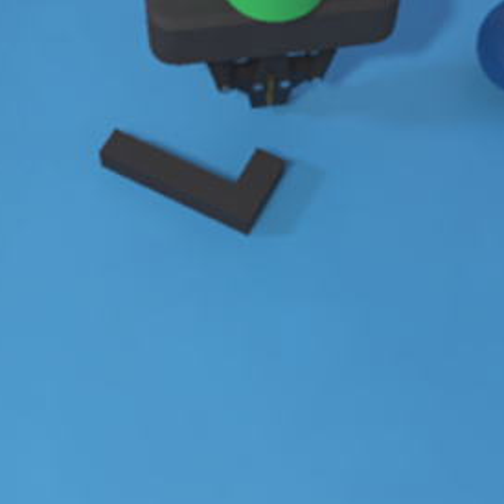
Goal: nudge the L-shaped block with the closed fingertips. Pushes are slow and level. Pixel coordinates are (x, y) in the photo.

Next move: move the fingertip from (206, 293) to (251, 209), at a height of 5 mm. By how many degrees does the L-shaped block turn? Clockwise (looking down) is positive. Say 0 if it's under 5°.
-21
